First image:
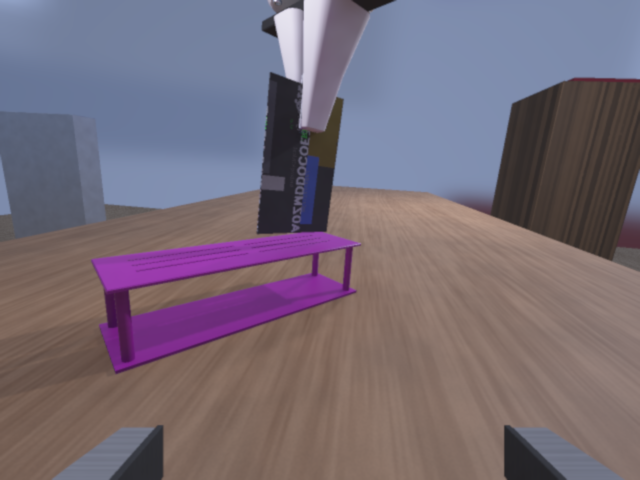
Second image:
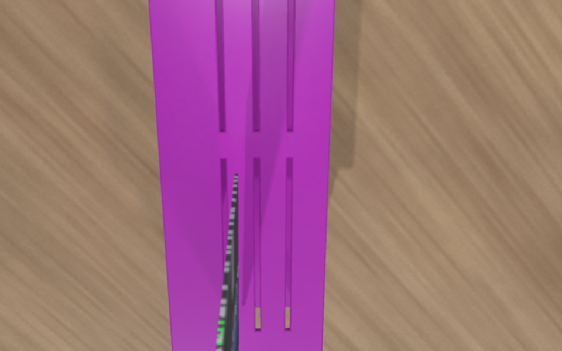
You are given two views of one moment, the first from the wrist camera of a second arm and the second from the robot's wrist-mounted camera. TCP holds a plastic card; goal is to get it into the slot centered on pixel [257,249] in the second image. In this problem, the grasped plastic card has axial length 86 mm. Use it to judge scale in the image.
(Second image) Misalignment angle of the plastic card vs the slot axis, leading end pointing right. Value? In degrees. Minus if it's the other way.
1
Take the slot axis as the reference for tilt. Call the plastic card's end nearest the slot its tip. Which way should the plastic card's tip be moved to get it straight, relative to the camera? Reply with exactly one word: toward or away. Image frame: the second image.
away
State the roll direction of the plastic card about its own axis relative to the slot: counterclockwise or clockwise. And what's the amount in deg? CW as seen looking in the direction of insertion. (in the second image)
Clockwise, 1 degree
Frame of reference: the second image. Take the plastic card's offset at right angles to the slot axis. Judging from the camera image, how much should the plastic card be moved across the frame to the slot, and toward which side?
5.4 mm toward the right
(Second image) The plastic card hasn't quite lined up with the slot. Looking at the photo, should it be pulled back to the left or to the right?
It should be pulled back to the right.
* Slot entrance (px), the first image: (289, 242)
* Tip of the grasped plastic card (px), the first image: (294, 232)
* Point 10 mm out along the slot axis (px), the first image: (289, 227)
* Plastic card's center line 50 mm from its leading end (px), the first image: (303, 151)
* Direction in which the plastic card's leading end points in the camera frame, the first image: [-0.12, 0.97, 0.20]
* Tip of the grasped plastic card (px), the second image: (237, 263)
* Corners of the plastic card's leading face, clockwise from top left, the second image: (234, 177), (238, 178), (239, 339), (235, 339)
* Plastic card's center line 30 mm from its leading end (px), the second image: (231, 337)
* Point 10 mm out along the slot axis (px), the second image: (257, 268)
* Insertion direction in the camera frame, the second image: [-0.04, -0.37, 0.93]
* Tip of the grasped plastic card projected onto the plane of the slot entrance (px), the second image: (237, 250)
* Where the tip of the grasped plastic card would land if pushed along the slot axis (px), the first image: (294, 244)
